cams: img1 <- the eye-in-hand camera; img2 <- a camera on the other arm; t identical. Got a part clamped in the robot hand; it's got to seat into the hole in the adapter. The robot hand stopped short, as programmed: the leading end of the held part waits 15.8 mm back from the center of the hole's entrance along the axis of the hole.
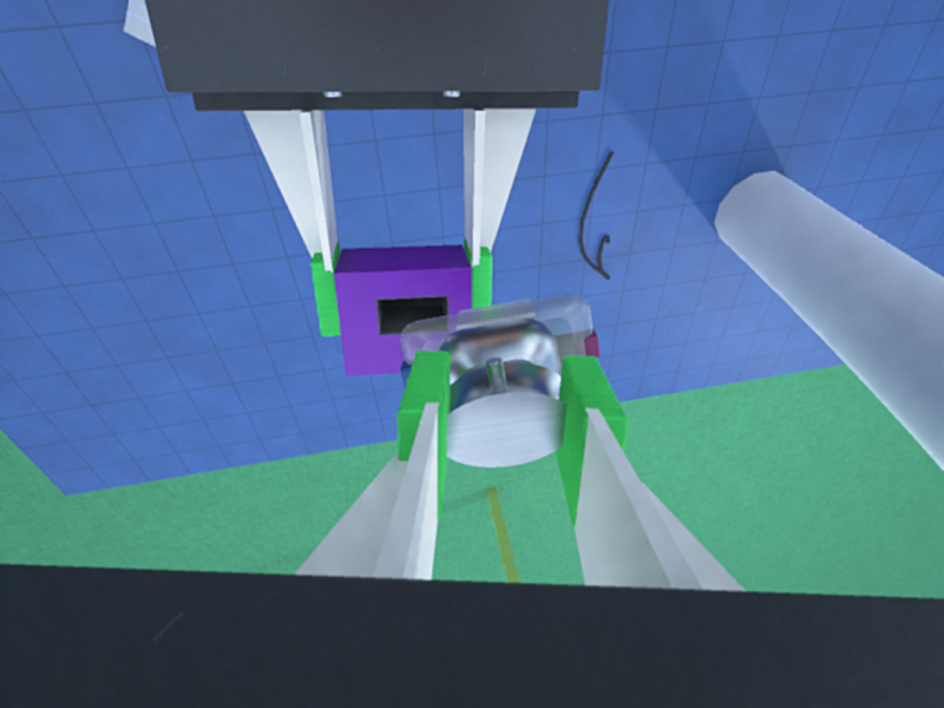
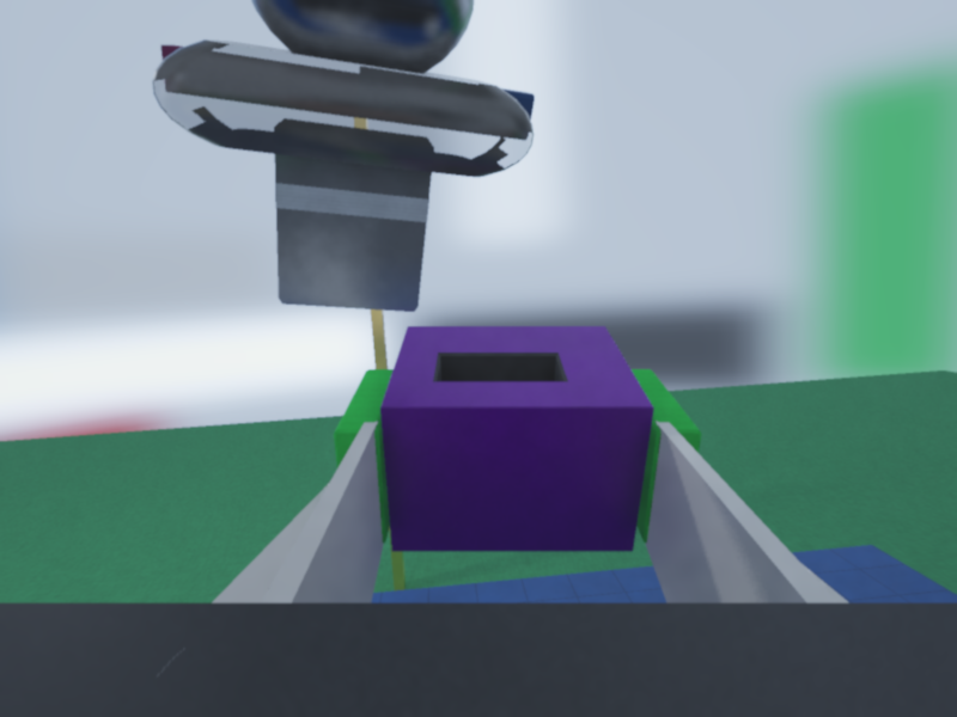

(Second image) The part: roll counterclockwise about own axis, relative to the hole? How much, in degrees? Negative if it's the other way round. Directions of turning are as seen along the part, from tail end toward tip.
10.5
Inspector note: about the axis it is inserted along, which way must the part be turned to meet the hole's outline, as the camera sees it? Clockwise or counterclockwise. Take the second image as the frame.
clockwise
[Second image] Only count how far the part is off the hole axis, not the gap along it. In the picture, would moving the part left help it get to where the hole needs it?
No
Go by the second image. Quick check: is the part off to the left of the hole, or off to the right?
It's off to the left.
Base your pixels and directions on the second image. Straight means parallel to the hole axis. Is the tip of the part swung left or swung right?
It's swung left.
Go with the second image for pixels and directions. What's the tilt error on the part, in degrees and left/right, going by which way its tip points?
7.8° left
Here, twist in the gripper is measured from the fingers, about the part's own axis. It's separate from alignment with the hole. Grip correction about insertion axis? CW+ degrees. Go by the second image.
+12.5°
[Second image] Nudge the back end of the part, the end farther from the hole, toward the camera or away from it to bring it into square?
Away from it
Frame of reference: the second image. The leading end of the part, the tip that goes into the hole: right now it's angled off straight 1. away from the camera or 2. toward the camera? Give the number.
1
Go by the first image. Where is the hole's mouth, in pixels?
(413, 315)
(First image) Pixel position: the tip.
(497, 320)
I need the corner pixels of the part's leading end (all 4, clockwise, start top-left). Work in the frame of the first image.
(460, 310), (527, 298), (533, 330), (467, 342)
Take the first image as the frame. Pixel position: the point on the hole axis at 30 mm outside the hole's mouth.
(416, 350)
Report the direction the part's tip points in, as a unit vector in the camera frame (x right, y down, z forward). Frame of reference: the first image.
[0.02, -0.37, 0.93]
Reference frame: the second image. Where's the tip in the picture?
(350, 295)
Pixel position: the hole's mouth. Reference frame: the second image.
(499, 366)
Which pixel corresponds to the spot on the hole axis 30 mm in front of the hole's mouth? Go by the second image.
(501, 215)
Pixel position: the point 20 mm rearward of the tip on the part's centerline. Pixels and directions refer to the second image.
(355, 186)
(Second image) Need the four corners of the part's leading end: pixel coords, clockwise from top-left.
(290, 280), (409, 288), (414, 312), (282, 304)
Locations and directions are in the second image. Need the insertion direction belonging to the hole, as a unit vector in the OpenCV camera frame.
[0.00, 0.91, 0.41]
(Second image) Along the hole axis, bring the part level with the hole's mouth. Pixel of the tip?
(358, 372)
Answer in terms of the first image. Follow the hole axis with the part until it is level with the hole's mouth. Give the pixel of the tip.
(490, 304)
